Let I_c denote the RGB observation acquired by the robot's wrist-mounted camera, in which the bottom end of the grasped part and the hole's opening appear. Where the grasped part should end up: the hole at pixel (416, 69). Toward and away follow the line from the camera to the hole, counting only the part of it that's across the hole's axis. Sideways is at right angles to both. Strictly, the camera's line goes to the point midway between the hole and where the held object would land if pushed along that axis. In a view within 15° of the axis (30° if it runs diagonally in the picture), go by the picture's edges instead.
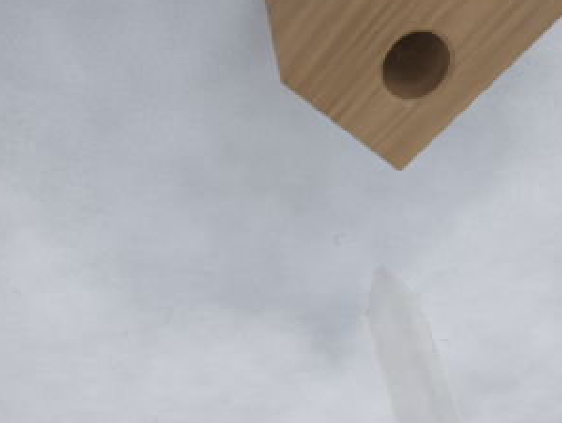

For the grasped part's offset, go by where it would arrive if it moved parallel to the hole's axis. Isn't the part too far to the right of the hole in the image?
No
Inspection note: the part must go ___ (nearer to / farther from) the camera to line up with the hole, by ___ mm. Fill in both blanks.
Nearer to, 32.9 mm
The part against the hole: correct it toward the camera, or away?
toward the camera
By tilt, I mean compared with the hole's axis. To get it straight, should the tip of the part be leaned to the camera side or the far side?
Lean it 8° to the far side.
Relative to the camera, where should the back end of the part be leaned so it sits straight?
Toward the camera
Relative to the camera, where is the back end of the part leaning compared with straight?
Away from the camera
